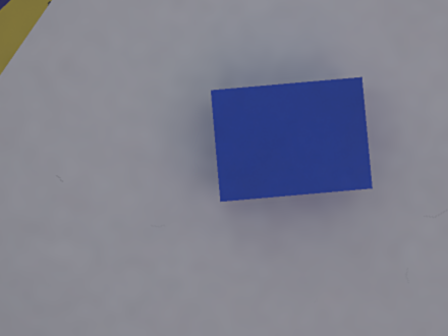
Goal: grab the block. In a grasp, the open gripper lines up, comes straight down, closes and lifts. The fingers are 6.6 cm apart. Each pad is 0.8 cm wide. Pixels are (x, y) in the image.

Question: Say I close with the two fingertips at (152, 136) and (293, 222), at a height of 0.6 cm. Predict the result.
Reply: It slips out as the fingers close.
